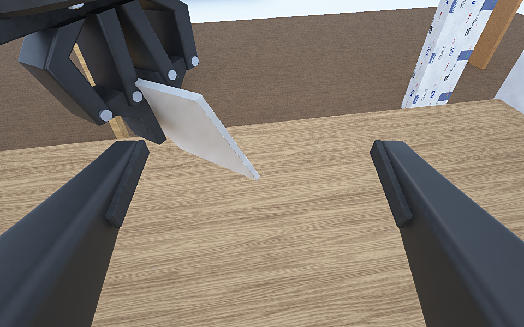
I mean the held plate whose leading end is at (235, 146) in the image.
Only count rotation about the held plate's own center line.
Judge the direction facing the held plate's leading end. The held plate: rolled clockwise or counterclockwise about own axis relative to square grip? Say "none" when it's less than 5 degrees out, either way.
Counterclockwise
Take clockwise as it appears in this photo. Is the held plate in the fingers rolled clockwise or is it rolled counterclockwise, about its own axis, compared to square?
Counterclockwise
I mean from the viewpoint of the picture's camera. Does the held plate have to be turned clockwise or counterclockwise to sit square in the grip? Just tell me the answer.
Clockwise
